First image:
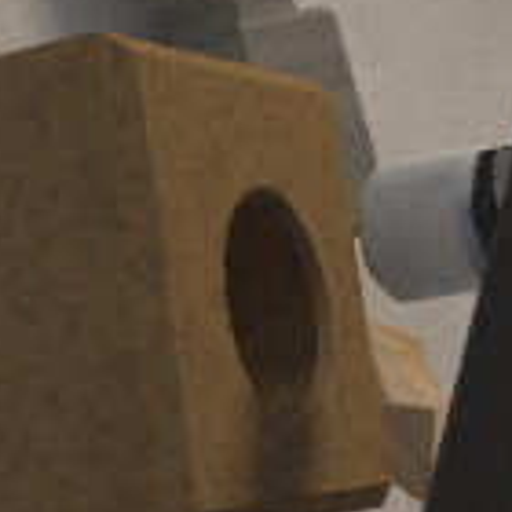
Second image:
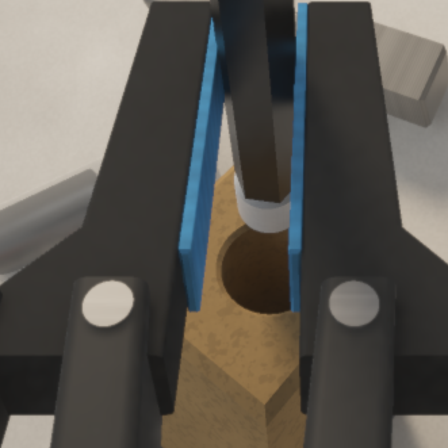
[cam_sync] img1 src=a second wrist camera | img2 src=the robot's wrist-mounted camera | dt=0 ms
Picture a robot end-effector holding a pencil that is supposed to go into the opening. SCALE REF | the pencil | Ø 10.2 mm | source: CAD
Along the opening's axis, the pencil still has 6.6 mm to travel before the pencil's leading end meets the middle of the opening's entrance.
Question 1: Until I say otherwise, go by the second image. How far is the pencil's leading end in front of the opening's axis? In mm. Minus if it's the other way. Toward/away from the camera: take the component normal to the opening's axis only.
-6.1

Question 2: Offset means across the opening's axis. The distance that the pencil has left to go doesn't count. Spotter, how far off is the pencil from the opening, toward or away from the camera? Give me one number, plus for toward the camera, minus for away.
-6.1 mm

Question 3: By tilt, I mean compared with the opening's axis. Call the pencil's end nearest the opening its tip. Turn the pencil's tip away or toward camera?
toward

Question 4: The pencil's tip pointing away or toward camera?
away

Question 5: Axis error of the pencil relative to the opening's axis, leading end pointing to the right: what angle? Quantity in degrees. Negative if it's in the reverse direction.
1

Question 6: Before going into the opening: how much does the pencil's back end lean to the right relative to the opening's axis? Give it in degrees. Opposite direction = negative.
-1

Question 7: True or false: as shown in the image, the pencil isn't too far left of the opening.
True

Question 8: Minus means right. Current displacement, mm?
-0.7 mm
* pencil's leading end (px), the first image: [384, 234]
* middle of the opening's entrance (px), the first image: [280, 304]
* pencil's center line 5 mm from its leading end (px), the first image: [447, 224]
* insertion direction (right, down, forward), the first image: [-0.95, 0.24, 0.19]
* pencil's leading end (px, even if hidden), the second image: [271, 205]
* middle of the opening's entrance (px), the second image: [271, 264]
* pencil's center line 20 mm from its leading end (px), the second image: [264, 132]
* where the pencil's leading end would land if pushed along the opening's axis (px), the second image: [273, 229]
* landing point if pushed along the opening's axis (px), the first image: [300, 253]

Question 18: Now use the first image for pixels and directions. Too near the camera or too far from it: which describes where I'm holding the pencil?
Too far from it.

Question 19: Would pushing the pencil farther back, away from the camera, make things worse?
Yes
